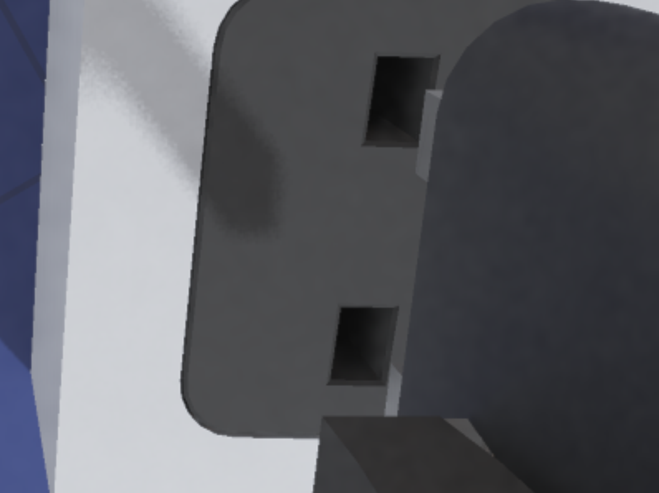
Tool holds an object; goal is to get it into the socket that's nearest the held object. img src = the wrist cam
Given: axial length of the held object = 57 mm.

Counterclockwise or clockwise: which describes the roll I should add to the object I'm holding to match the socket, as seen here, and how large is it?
Clockwise, 2°.
